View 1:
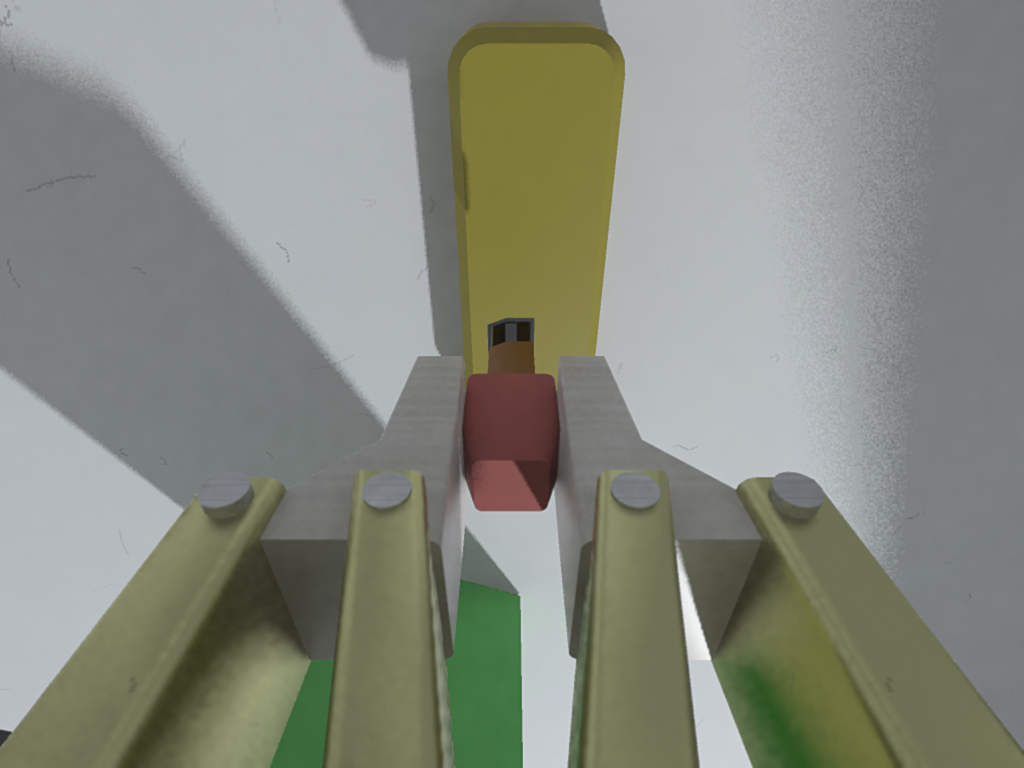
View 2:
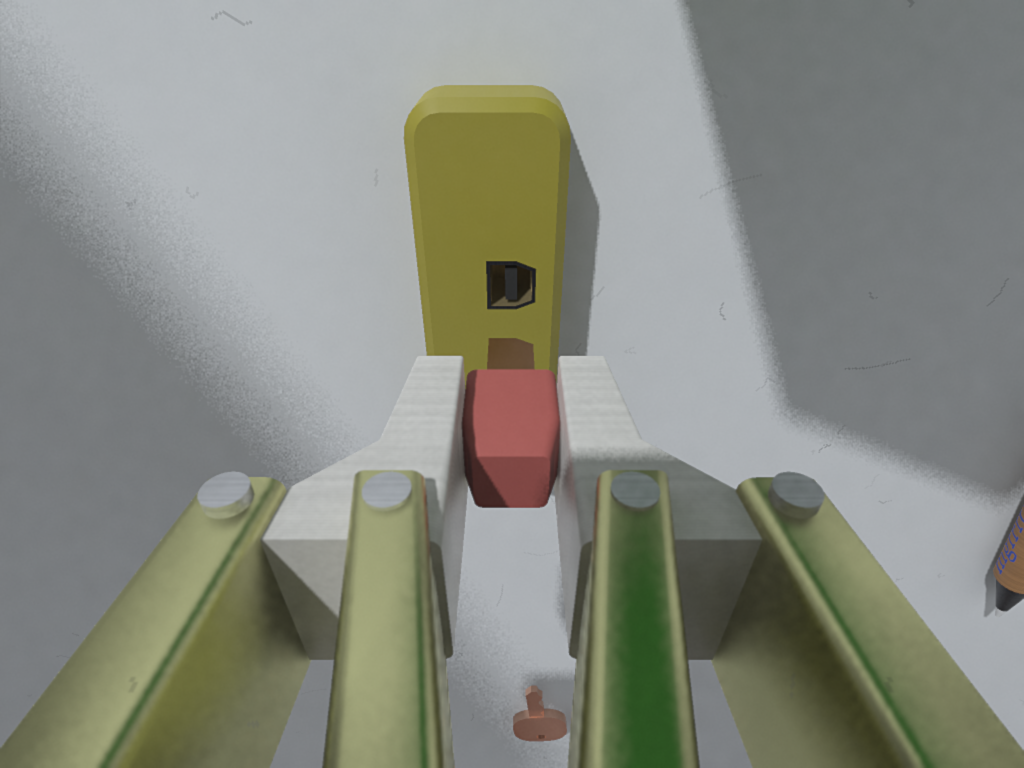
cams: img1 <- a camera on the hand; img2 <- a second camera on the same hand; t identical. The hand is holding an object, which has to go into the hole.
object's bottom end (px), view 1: [511, 361]
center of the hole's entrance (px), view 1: [510, 339]
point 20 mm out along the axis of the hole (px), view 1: [510, 402]
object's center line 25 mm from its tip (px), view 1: [511, 465]
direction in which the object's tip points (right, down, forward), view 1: [0.00, -0.60, 0.80]
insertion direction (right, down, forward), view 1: [0.00, -0.60, 0.80]
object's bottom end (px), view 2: [511, 357]
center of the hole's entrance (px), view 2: [511, 285]
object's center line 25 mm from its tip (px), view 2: [511, 461]
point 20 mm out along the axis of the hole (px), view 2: [511, 343]
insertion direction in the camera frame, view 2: [0.00, -0.60, 0.80]
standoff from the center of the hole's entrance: 0.0158 m
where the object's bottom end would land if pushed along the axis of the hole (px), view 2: [511, 312]
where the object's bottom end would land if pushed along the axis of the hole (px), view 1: [511, 315]

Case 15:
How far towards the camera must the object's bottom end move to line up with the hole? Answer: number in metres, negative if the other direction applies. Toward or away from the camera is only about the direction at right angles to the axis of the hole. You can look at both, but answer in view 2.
0.0054
